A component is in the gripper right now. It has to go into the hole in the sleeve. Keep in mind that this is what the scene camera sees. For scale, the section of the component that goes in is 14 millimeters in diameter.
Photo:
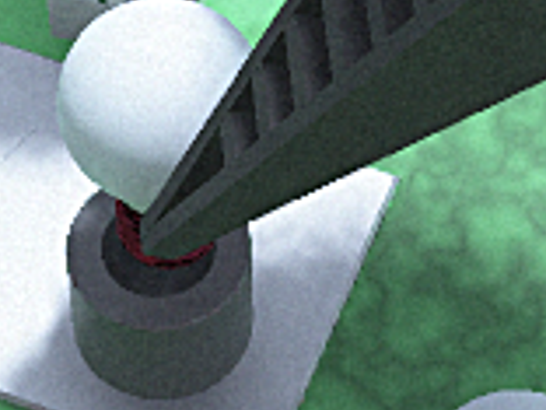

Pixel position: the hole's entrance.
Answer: [158, 247]

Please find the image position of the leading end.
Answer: [169, 227]

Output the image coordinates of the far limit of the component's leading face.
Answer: [166, 184]

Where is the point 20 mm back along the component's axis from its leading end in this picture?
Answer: [164, 146]

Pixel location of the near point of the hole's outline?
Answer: [161, 297]

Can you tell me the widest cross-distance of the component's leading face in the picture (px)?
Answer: 100 px

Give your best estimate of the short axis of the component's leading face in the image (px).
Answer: 86 px

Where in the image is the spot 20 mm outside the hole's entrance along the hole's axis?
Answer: [153, 167]

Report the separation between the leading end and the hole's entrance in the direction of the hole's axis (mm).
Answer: 3 mm

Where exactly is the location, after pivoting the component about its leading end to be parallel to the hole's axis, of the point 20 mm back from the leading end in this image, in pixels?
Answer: [164, 146]

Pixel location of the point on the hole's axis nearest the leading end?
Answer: [157, 233]

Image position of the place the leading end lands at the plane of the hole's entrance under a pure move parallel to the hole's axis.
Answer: [169, 240]

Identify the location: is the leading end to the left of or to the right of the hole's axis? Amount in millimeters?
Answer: right, 2 mm

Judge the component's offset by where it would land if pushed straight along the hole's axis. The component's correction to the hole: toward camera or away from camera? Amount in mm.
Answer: Toward camera, 1 mm.

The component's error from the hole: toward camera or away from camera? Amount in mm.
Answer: Away from camera, 1 mm.

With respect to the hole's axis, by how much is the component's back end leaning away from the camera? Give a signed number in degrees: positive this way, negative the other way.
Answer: 0
